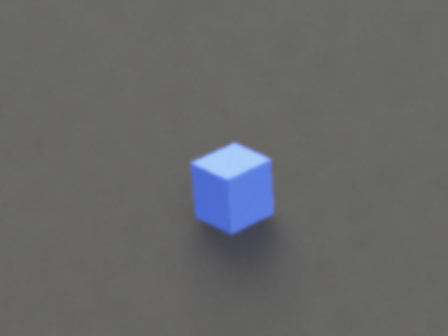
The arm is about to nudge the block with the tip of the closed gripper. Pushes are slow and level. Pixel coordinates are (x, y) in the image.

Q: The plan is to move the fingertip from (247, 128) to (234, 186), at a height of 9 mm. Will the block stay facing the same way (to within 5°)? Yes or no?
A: Yes
